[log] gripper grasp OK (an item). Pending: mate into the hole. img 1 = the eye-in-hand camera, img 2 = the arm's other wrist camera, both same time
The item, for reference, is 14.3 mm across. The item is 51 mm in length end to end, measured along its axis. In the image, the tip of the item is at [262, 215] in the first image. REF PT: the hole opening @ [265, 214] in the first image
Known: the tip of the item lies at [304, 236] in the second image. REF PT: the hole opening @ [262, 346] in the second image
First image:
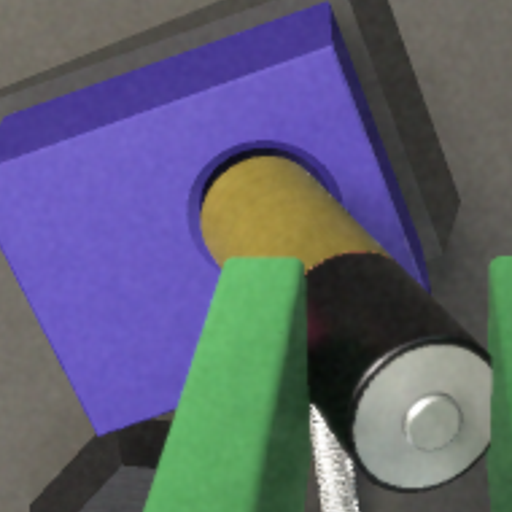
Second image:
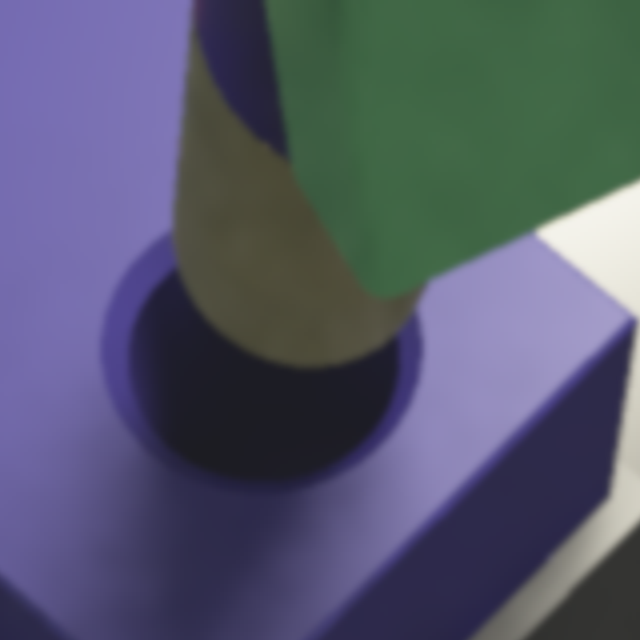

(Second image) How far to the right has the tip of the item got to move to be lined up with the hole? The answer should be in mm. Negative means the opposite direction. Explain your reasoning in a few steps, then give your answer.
Leading end at [304, 236], hole at [262, 346]
Gap along the axis ≈ 9.0 mm
Pushed straight in, it lands at [313, 322]
Its miss has a component of 53.4 px to the right
Scale that way ≈ 17.23 px/mm
Offset = 53.4 / 17.23 = 3.1 mm
Answer: -3.1

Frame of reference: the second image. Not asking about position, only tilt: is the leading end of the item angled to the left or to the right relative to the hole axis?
Left

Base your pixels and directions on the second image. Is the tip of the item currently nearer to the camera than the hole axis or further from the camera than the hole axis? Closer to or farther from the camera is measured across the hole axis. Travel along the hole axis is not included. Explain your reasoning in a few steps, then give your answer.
The second image: leading end at [304, 236], hole at [262, 346]
The first image: leading end at [262, 215], hole at [265, 214]
Let g be the gap along the axis, d the offset away from the second image's camera, and s the offset to the right in the second image
s ≈ 3.1 mm
In the second image it looks 5.4 mm out along the axis: 0.5 g + 0.87 d - 0.02 s = 5.4
In the first image it looks -0.4 mm across the axis (right is positive): -0.97 d + 0.25 s = -0.4
Solving: g = 8.8 mm, d = 1.2 mm
Answer: Further

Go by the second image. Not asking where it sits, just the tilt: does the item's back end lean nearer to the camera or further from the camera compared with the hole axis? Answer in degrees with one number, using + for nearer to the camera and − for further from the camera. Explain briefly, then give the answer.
Leading end at [304, 236]
10 mm back along its center line: [321, 175]
If it were straight, that would be at [291, 125]
The difference has a component of 47.9 px nearer to the camera
At about 17.6 px/mm, that's 47.9 / 17.6 = 2.7 mm
Its back end leans asin(2.7 / 10) = 16° that way, so its leading end points further from the camera
Answer: 16
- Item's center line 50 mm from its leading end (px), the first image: [428, 417]
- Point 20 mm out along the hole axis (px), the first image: [261, 282]
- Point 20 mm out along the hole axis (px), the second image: [231, 140]
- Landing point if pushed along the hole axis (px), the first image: [264, 188]
